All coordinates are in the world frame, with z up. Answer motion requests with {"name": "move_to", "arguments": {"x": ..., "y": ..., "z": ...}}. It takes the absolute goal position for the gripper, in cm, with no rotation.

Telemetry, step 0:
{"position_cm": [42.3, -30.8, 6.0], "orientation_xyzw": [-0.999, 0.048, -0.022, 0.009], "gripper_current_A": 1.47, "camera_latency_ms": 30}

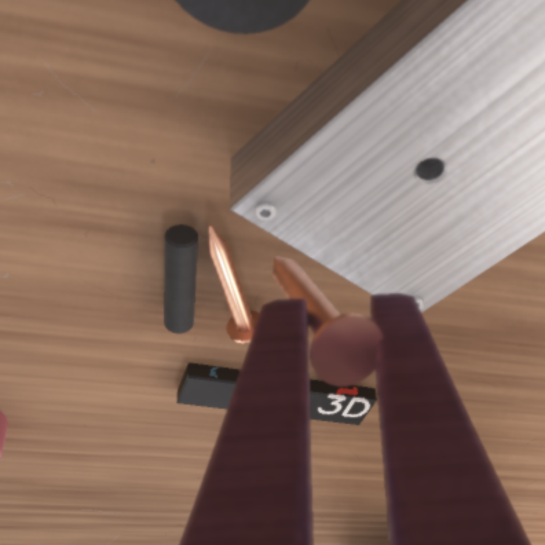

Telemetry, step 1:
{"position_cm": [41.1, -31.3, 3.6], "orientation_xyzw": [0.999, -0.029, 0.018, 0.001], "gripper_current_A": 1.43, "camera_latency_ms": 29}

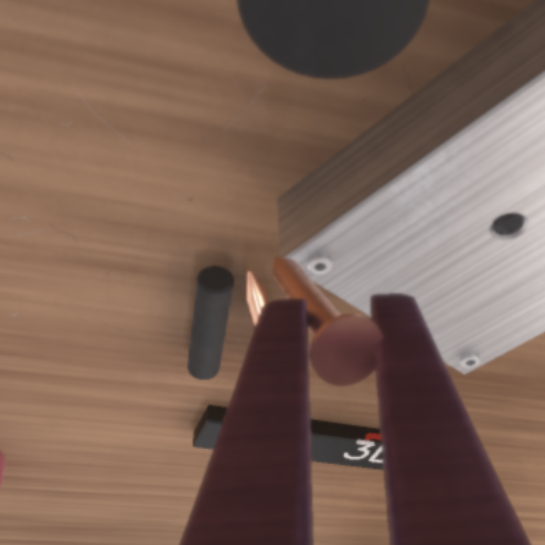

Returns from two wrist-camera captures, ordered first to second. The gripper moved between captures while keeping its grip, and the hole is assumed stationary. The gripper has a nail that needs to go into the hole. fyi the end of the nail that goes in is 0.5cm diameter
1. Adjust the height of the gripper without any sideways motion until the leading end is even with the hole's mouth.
{"name": "move_to", "arguments": {"x": 41.1, "y": -31.3, "z": 3.4}}
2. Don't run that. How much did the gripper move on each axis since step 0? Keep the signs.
[-1.2, -0.5, -2.4]
